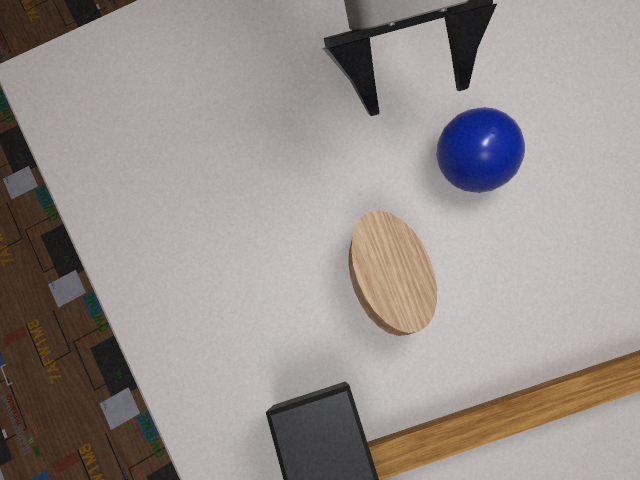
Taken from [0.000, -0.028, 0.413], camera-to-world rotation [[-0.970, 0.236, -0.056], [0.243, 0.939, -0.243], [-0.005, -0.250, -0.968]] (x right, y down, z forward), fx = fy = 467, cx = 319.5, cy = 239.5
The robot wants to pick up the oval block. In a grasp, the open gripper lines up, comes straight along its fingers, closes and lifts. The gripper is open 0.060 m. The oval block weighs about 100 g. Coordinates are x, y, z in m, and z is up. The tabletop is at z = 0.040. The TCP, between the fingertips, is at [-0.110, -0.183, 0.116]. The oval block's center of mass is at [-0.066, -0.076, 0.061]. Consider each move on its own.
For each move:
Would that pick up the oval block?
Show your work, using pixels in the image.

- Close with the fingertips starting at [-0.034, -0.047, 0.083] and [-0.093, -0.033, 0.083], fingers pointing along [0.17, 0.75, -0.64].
Open fingertips: [362, 320] and [448, 319]
Their height above the table: 0.043 m
Way in: clear.
The fingers overlap it by 0.002 m from their tips.
They meet a corner or a slope.
That's too steep for friction to hold.
Answer: No.

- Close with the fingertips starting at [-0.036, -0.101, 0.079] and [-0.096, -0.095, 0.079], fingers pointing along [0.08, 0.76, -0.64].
Open fingertips: [345, 248] and [425, 237]
Their height above the table: 0.039 m
Way in: clear.
The fingers overlap it by 0.009 m from their tips.
Width at the pads: 0.049 m
Once gripped, the pads press on it about 20° from head-on.
Weight: about 100 g
Center of mass: [389, 274]
The pads can hold that.
Answer: Yes.

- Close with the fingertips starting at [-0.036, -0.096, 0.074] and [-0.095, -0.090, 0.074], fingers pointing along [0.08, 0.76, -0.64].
Open fingertips: [345, 255] and [425, 244]
Their height above the table: 0.034 m
Way in: clear.
The fingers overlap it by 0.017 m from their tips.
Width at the pads: 0.051 m
Once gripped, the pads press on it about 10° from head-on.
Weight: about 100 g
Center of mass: [389, 274]
The pads can hold that.
Answer: Yes.

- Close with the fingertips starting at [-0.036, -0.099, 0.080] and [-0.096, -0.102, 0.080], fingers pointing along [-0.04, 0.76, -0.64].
Open fingertips: [346, 250] and [423, 227]
Their height above the table: 0.040 m
Way in: clear.
The fingers overlap it by 0.008 m from their tips.
Width at the pads: 0.046 m
Once gripped, the pads press on it about 25° from head-on.
Weight: about 100 g
Center of mass: [389, 274]
The pads can hold that.
Answer: Yes.

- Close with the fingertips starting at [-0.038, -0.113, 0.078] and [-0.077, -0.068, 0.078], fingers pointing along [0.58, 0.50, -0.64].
Open fingertips: [342, 232] and [410, 278]
Their height above the table: 0.038 m
Way in: a finger hits the oval block at [418, 268].
Answer: No.

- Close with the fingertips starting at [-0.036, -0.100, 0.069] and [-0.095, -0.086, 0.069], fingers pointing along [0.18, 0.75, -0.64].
Open fingertips: [345, 252] and [424, 251]
Their height above the table: 0.029 m
Way in: clear.
The fingers overlap it by 0.024 m from their tips.
Width at the pads: 0.052 m
Once gripped, the pads press on it about 15° from head-on.
Weight: about 100 g
Center of mass: [389, 274]
The pads can hold that.
Answer: Yes.
